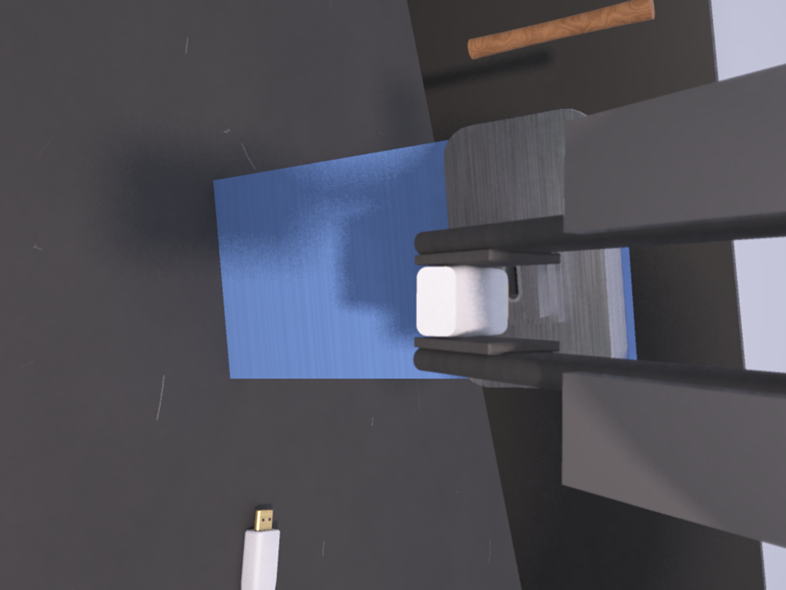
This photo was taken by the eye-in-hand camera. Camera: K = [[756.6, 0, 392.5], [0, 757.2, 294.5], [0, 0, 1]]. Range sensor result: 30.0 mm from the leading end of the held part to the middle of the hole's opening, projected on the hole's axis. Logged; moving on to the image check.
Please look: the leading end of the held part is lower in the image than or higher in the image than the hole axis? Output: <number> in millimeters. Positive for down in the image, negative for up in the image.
4.1
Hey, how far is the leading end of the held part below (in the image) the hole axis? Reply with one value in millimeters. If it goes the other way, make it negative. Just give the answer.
4.1
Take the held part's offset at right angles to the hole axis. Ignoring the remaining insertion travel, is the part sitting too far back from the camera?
No.
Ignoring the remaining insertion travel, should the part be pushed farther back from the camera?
Yes.
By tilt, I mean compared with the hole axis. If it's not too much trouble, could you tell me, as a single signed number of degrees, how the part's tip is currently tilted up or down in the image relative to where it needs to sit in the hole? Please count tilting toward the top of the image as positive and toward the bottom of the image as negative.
-4°
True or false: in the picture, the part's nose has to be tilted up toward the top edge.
True
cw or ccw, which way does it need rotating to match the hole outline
ccw
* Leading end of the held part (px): (502, 301)
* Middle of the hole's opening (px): (512, 281)
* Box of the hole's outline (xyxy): [505, 262, 518, 299]
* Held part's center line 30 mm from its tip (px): (436, 301)
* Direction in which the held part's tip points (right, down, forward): [0.49, 0.01, 0.87]
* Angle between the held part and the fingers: 62 deg
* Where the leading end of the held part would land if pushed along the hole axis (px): (549, 292)
